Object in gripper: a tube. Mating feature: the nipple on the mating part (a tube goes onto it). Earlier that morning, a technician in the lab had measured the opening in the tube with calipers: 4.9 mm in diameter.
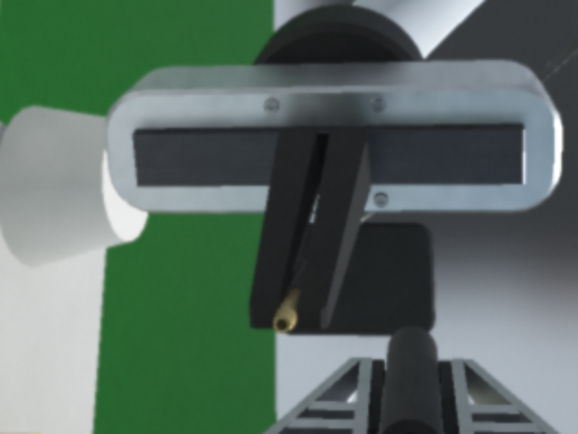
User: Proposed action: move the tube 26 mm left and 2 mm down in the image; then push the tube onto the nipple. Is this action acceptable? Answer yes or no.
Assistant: No. Swing the tube's back end 3° up in the image, pivoting on its leading end. Then make that move, and push it straight on.
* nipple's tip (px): [281, 324]
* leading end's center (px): [412, 350]
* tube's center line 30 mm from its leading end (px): [411, 423]
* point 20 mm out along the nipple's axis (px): [265, 352]
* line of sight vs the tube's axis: 18°
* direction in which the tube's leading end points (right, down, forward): [0.12, 0.02, 0.99]
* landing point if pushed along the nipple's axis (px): [411, 316]
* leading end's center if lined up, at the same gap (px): [261, 360]
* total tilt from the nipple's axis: 3°
